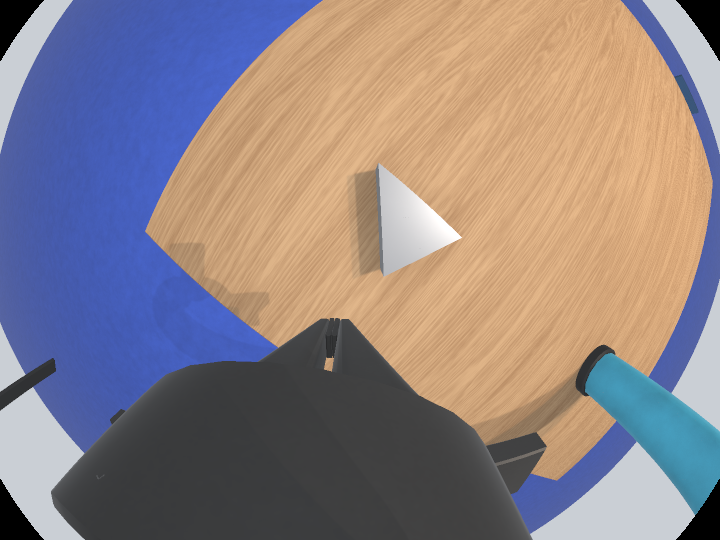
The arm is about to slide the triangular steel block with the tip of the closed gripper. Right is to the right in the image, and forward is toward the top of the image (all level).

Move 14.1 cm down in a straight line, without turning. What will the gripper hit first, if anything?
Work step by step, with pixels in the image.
Path of the gripper's tip: [335, 328] to [346, 270]
Height above the table: 12.8 cm to -1.3 cm
After 12.9 cm, a finger hits the table at [347, 267].
Answer: The table
